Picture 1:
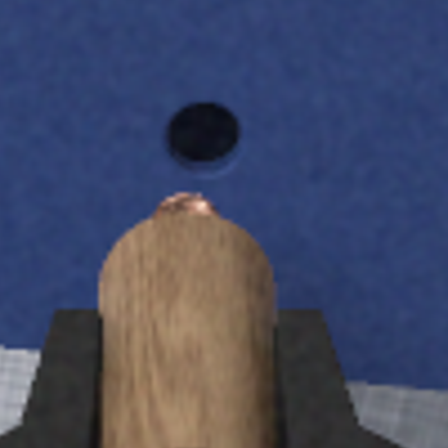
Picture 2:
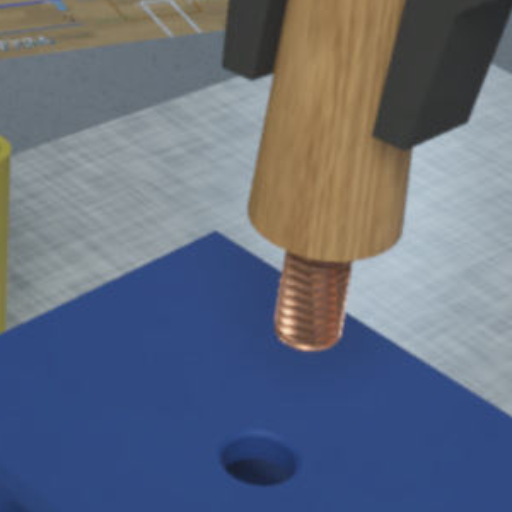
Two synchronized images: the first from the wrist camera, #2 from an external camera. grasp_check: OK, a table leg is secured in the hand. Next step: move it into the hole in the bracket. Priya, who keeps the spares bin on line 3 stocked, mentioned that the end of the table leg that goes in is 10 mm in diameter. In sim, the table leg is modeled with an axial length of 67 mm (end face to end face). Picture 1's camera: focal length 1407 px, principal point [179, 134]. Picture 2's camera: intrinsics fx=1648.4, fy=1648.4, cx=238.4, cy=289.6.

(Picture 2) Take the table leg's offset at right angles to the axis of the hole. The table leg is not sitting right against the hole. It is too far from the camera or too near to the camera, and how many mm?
Too far from the camera, by 1.5 mm.
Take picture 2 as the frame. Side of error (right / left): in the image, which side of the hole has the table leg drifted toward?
Right
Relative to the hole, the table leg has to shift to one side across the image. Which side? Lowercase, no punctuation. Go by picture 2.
left
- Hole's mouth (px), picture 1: [204, 140]
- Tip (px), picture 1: [186, 225]
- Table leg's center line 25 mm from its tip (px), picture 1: [187, 310]
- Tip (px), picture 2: [307, 332]
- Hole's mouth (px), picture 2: [259, 457]
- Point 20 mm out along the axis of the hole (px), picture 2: [274, 353]
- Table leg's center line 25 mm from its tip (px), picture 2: [330, 186]
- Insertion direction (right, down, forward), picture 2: [-0.10, 0.81, 0.58]
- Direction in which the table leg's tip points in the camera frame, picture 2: [-0.10, 0.81, 0.58]
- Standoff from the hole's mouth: 23.6 mm
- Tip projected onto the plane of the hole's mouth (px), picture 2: [287, 454]
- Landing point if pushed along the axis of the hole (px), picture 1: [185, 161]
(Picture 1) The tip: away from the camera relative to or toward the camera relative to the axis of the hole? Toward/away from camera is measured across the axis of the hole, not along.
Away
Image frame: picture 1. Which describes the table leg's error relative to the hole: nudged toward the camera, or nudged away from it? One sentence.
It's nudged away from the camera.
